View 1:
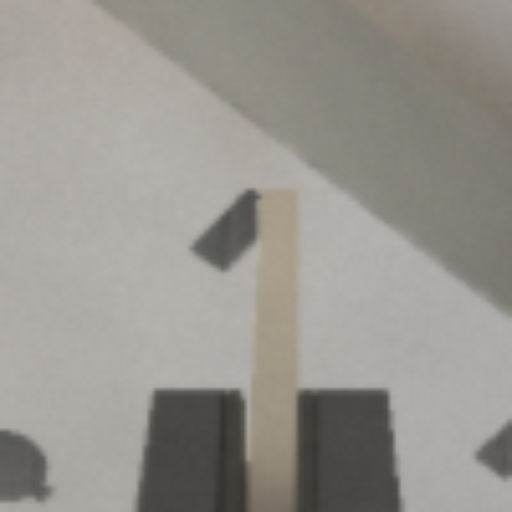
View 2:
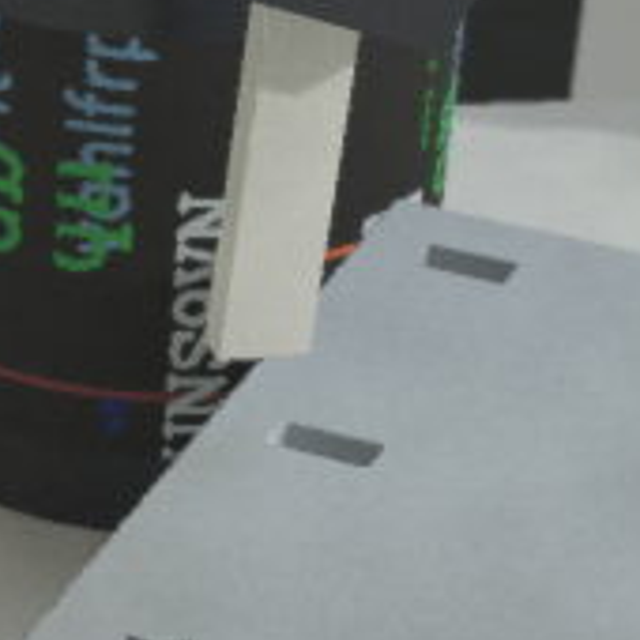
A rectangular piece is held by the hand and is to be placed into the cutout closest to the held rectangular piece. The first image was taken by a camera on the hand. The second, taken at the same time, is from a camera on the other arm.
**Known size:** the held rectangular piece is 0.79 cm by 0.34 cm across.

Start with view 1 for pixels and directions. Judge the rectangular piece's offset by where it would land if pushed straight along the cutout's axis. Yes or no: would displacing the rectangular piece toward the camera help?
No

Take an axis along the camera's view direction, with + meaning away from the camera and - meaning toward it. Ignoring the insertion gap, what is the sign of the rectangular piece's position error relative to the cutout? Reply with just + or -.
-

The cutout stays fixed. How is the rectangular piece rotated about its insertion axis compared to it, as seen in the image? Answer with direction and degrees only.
counterclockwise 41 degrees

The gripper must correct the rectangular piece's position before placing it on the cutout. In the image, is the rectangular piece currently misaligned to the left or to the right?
To the right

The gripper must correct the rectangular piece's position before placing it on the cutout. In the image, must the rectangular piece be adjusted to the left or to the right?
To the left

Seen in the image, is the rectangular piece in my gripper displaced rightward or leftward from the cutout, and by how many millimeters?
Rightward, 4 mm

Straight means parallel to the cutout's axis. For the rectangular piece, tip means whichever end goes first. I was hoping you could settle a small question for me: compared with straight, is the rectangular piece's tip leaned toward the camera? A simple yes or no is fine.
Yes

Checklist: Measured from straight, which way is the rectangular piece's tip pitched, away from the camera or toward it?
The tip is pitched 3° toward the camera.

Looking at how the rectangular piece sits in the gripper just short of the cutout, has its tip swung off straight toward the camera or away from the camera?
Its tip has swung 3° toward the camera.
